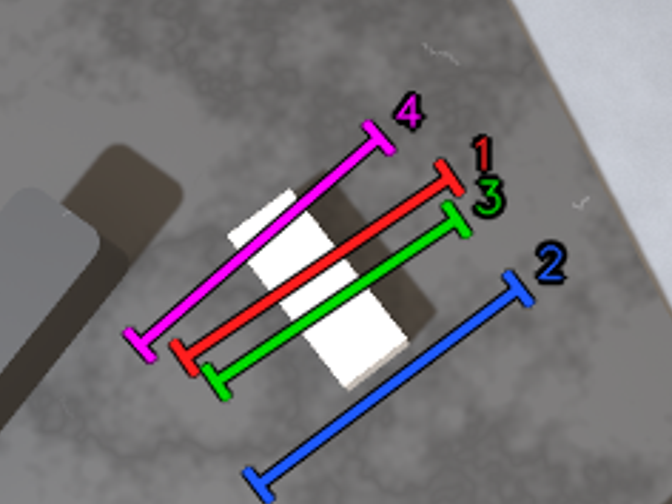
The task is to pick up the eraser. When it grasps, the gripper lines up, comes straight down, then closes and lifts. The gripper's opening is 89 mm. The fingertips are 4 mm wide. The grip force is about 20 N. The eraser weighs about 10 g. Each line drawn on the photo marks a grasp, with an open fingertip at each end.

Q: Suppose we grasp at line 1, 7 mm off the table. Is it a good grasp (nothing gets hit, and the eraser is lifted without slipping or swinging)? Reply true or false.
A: true
